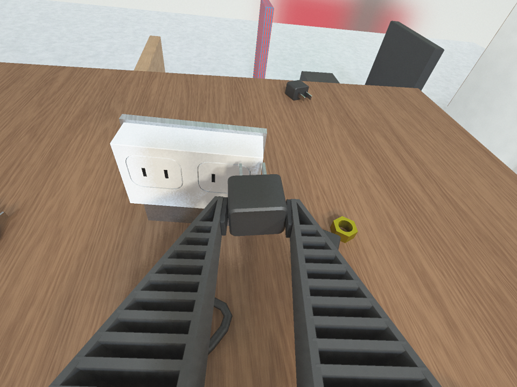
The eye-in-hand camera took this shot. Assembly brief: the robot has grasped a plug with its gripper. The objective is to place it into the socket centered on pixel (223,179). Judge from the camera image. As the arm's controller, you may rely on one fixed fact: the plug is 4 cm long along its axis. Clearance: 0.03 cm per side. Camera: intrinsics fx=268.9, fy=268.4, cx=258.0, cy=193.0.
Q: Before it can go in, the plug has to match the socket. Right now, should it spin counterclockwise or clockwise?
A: clockwise
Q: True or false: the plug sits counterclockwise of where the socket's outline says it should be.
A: True.
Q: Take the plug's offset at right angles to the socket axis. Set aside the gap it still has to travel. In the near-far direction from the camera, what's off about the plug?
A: It's too near the camera.
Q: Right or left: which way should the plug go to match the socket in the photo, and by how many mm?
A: Left, 15.6 mm
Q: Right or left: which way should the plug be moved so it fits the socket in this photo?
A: left
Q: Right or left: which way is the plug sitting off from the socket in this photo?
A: right
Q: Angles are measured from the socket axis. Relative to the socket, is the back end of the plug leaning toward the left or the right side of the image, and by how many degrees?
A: Toward the right side, 5 degrees
